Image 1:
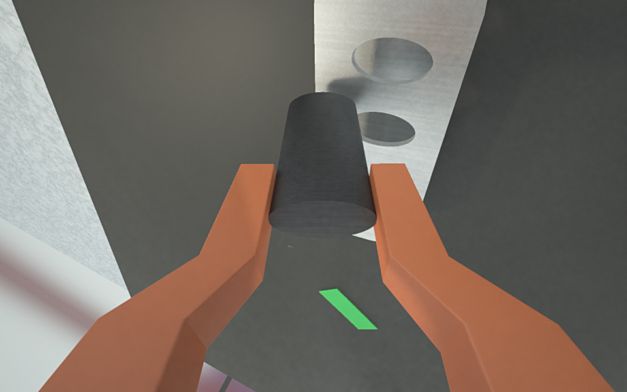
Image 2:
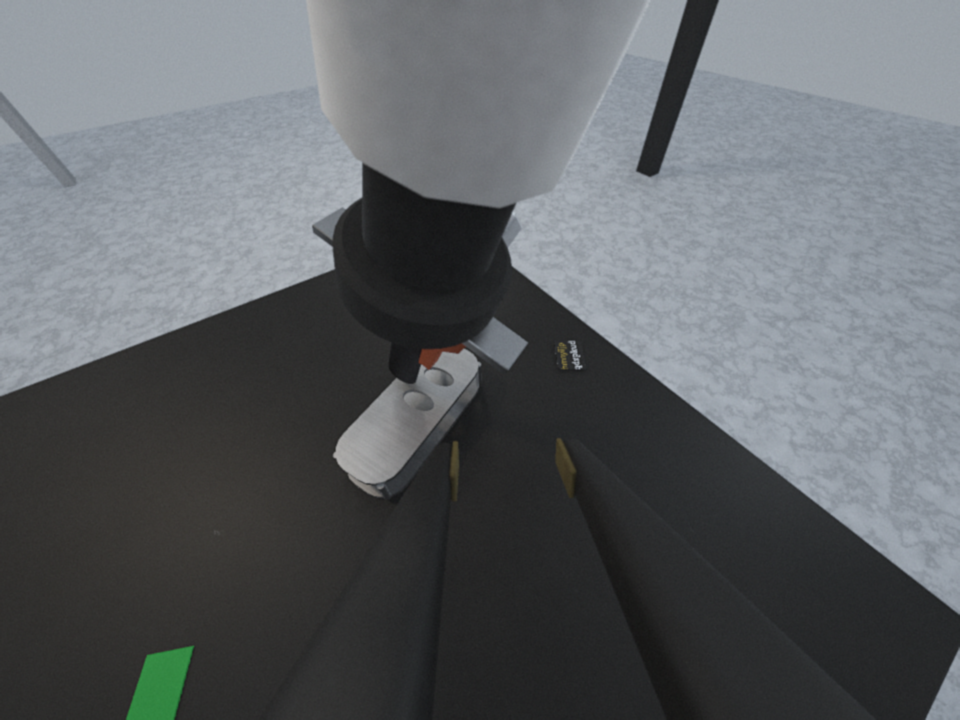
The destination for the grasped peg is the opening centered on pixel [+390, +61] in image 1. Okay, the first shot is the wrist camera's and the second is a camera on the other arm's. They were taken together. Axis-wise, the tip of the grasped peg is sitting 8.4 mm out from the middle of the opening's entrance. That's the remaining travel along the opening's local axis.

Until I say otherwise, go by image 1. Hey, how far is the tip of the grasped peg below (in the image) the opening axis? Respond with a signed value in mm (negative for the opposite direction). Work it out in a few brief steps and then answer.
Leading end at (322, 108), opening at (390, 61)
Gap along the axis ≈ 8.4 mm
Pushed straight in, it lands at (329, 99)
Its miss has a component of 45.8 px toward the bottom of the picture
Scale that way ≈ 2.82 px/mm
Offset = 45.8 / 2.82 = 16.2 mm
Final answer: 16.2
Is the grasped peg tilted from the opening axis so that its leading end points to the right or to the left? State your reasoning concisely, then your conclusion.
Leading end at (322, 108)
50 mm back along its center line: (322, 205)
If it were straight, that would be at (252, 196)
The difference has a component of 67.1 px to the right
At about 3.88 px/mm, that's 67.1 / 3.88 = 17.3 mm
Its tail end leans asin(17.3 / 50) = 20° that way, so its leading end points to the left
Final answer: Left
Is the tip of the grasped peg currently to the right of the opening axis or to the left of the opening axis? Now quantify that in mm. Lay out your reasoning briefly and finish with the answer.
Leading end at (322, 108), opening at (390, 61)
Gap along the axis ≈ 8.4 mm
Pushed straight in, it lands at (329, 99)
Its miss has a component of 56.2 px to the left
Scale that way ≈ 2.76 px/mm
Offset = 56.2 / 2.76 = 20.4 mm
Final answer: Left, 20.4 mm
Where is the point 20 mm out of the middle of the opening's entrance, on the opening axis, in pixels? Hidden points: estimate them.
(377, 84)
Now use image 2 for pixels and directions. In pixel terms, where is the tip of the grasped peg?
(402, 372)
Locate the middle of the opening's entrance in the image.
(438, 376)
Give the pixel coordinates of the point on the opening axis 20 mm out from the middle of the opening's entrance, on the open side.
(435, 359)
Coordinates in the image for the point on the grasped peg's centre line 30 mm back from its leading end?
(406, 353)
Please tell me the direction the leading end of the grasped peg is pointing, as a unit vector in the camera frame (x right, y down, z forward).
[-0.27, 0.46, 0.85]
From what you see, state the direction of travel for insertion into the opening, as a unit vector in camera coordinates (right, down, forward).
[0.02, 0.64, 0.77]
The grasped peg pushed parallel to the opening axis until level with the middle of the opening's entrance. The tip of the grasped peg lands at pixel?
(404, 379)
